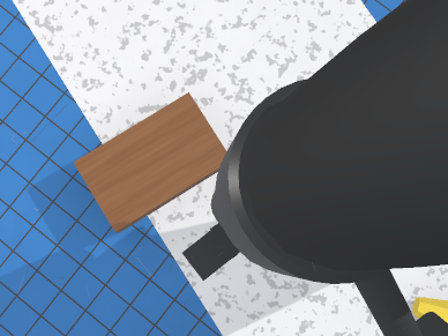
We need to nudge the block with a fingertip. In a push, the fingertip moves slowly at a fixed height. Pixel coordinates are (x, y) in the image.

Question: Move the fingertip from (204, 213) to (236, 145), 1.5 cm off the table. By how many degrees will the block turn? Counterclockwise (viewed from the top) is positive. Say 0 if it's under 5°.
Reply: 10
